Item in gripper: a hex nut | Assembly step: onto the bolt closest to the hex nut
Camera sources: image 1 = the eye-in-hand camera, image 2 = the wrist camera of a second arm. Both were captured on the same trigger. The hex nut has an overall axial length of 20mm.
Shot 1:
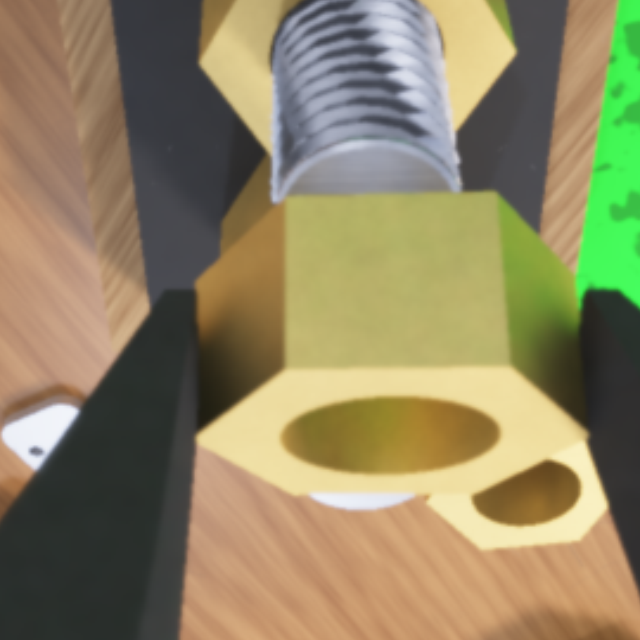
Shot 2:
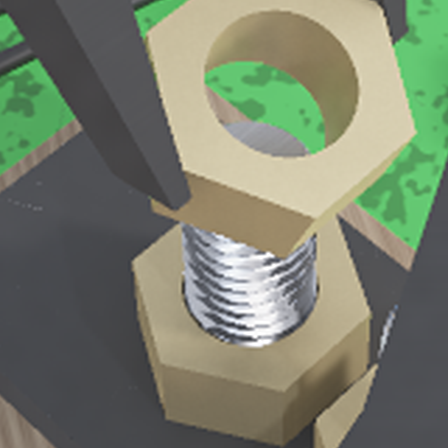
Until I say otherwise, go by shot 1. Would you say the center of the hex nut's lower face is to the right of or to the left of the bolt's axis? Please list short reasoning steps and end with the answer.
Leading end at x=383, y=275, bolt at x=368, y=217
Gap along the axis ≈ 10.6 mm
Pushed straight on, it lands at x=378, y=217
Its miss has a component of 10.7 px to the right
Scale that way ≈ 8.18 px/mm
Offset = 10.7 / 8.18 = 1.3 mm
Answer: right

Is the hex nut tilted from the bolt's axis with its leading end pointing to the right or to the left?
right

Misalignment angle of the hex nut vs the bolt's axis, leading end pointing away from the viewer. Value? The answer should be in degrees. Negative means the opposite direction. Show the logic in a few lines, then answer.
If it were straight, the hex nut would be seen about 42° from end-on
It's seen about 63° from end-on
Its back end leans 63 - 42 = 21° away from the viewer, so its leading end points toward the viewer
Answer: -21
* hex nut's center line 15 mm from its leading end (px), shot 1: x=388, y=393
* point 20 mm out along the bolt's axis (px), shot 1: x=376, y=331
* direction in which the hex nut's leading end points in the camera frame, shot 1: [0.02, -0.90, 0.44]
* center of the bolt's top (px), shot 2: x=247, y=173
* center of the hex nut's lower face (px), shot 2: x=252, y=131
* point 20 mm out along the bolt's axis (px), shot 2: x=245, y=100
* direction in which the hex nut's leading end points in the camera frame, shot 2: [-0.24, 0.38, 0.89]
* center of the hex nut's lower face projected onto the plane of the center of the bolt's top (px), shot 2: x=253, y=169

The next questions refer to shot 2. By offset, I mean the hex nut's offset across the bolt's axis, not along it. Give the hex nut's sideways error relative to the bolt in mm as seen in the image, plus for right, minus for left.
+1.0 mm

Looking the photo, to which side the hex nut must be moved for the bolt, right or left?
Left
